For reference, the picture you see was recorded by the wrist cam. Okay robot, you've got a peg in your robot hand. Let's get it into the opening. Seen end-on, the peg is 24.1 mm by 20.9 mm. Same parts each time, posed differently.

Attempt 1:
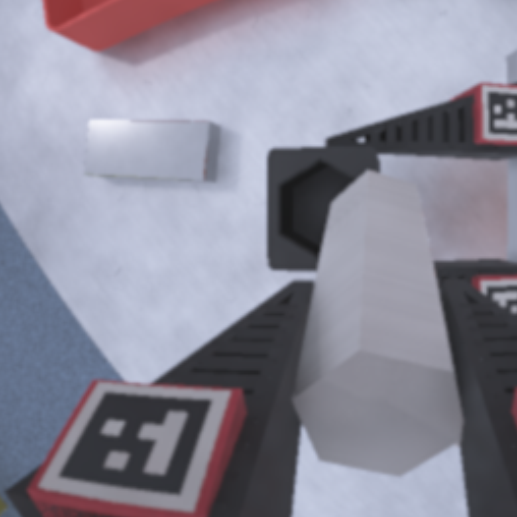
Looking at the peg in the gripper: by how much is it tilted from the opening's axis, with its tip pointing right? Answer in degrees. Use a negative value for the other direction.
-2
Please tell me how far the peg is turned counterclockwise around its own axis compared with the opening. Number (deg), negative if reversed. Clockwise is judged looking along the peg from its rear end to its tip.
13
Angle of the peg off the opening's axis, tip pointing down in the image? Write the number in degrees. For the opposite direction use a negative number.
-21
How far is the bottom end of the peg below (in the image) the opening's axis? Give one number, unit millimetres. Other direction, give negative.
2
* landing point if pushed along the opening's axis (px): (380, 215)

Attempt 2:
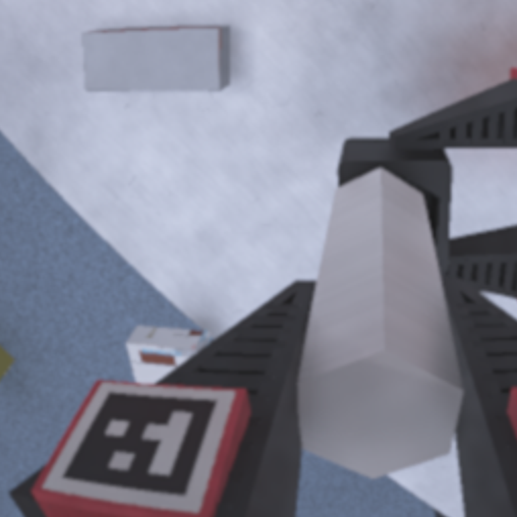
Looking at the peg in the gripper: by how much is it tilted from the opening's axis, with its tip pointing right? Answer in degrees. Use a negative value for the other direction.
0
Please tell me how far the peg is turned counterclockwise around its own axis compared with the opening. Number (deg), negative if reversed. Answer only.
-4
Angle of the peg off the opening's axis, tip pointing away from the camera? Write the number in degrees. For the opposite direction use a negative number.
0
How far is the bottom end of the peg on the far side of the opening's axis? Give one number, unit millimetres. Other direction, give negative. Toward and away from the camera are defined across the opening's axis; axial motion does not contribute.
-4
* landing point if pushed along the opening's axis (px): (377, 206)

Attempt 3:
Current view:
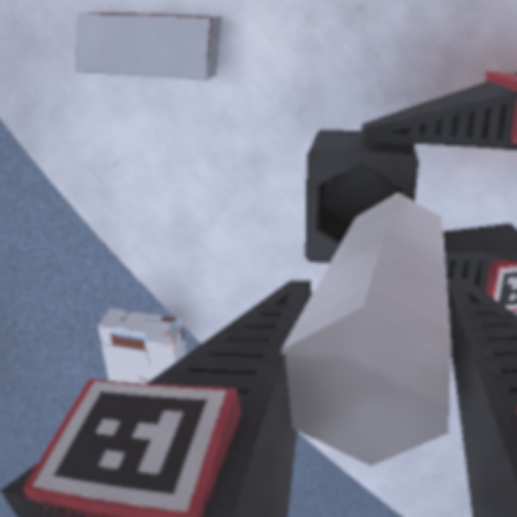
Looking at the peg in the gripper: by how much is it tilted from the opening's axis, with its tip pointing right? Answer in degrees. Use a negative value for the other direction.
6
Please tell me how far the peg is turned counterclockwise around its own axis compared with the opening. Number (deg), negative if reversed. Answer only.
6
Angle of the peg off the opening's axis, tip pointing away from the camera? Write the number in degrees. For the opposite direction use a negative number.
9
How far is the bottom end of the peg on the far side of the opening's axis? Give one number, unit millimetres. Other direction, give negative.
4
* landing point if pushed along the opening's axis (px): (397, 225)

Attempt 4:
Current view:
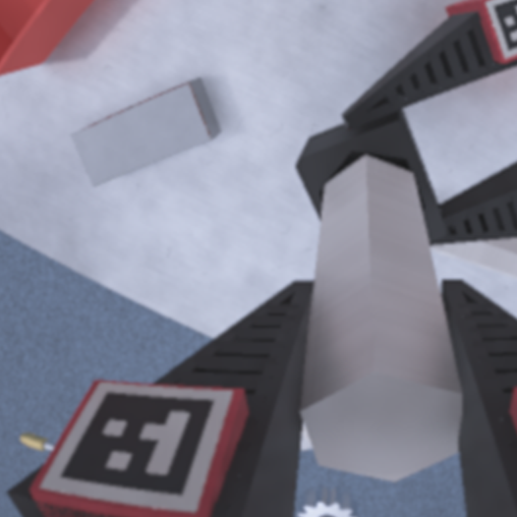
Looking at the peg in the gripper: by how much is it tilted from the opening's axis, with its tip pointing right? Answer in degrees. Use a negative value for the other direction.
-2
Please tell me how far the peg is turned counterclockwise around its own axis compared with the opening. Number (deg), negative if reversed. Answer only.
-14
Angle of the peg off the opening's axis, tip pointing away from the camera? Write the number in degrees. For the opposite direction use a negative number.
-5
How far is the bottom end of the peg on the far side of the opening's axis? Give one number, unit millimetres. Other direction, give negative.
0
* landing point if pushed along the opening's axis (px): (372, 199)
